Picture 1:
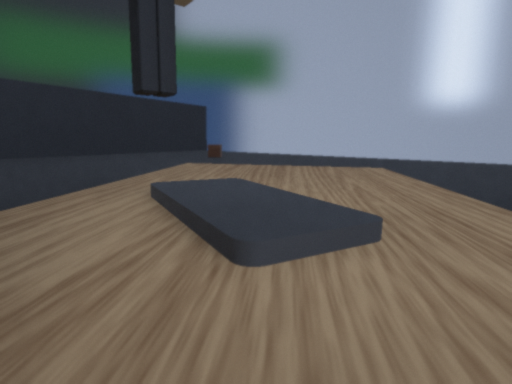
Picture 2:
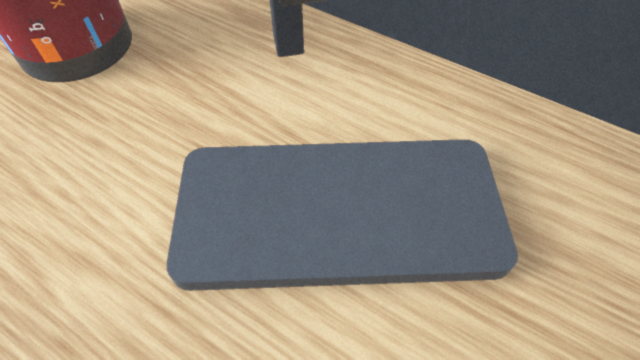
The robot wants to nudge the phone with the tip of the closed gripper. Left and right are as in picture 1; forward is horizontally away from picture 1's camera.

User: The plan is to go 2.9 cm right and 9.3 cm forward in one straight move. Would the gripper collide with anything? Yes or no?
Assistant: No
